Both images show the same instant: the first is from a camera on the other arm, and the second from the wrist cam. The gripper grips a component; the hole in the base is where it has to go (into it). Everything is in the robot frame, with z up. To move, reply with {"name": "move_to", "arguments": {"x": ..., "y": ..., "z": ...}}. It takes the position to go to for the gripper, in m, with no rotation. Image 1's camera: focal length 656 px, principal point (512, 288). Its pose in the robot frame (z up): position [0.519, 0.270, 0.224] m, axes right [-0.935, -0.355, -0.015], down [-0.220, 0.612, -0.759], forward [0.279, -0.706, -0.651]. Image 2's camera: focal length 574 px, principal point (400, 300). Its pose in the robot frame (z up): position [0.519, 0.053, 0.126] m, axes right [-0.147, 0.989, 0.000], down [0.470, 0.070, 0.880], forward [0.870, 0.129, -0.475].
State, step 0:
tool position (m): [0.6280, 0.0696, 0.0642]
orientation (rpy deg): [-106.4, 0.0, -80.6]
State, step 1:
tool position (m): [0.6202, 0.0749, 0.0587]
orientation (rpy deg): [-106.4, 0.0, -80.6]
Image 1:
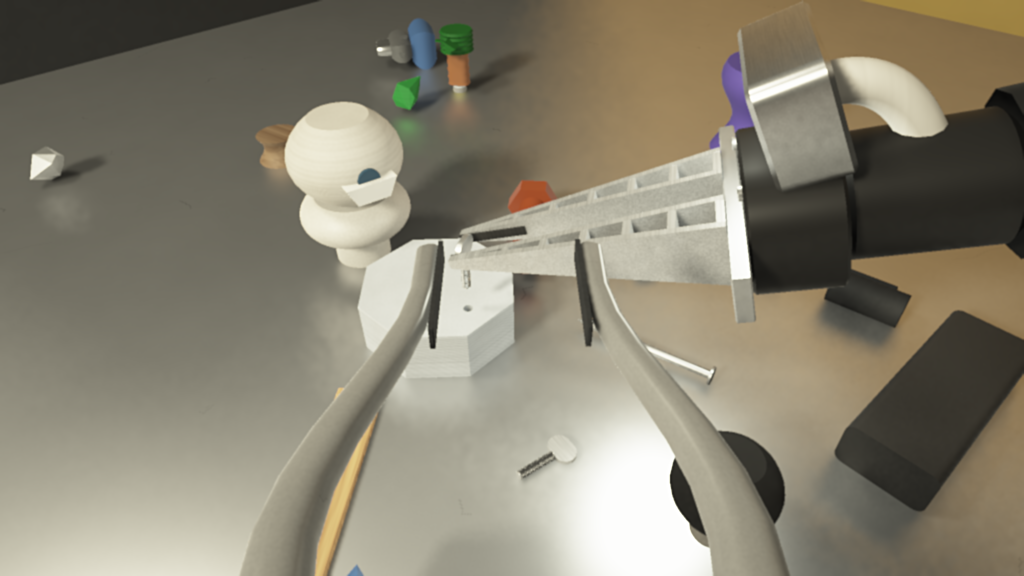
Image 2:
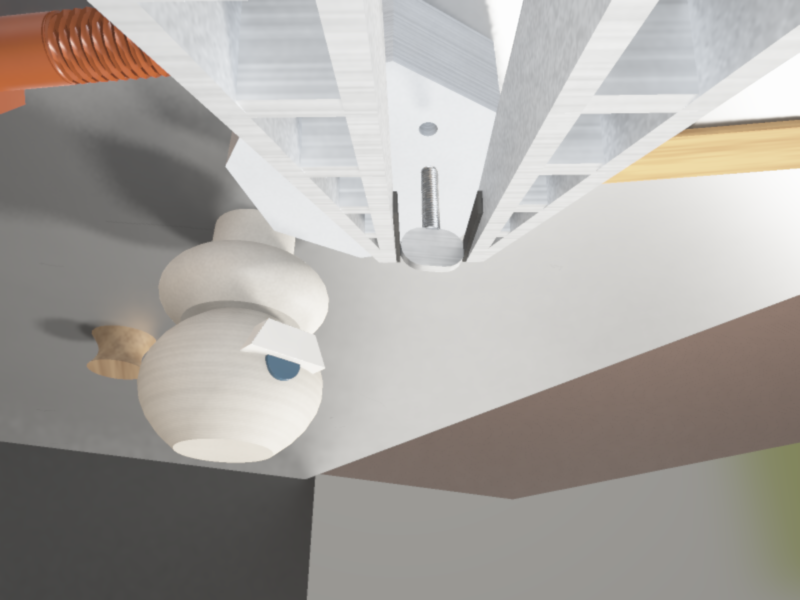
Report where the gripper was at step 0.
[0.6280, 0.0696, 0.0642]
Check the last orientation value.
[-106.4, 0.0, -80.6]
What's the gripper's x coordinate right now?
0.6202 m
